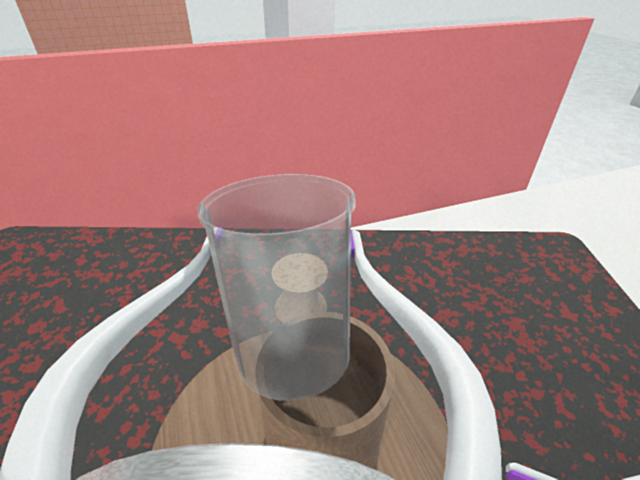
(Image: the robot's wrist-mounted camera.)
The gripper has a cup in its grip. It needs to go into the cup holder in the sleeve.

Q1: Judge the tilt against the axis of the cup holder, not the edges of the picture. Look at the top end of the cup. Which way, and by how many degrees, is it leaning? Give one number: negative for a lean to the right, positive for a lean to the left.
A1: +3°
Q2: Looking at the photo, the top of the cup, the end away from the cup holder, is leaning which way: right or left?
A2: left
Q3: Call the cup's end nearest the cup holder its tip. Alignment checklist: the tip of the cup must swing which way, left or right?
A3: left
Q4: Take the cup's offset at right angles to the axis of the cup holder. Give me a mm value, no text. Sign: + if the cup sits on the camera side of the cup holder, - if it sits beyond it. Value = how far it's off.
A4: -1.6
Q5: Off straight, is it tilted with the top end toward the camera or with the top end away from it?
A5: Top away
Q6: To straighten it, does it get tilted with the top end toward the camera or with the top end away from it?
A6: Top toward
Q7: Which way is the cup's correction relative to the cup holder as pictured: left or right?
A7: Right
